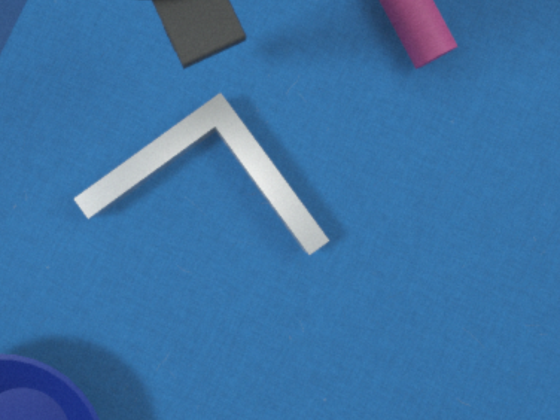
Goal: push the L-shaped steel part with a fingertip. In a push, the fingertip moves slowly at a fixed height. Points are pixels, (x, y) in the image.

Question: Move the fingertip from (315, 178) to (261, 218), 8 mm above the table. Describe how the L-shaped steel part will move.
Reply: It slides, and turns clockwise by about 20° (seen from above).

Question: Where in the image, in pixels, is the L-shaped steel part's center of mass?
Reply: (210, 169)

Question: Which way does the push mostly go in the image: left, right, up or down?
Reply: left
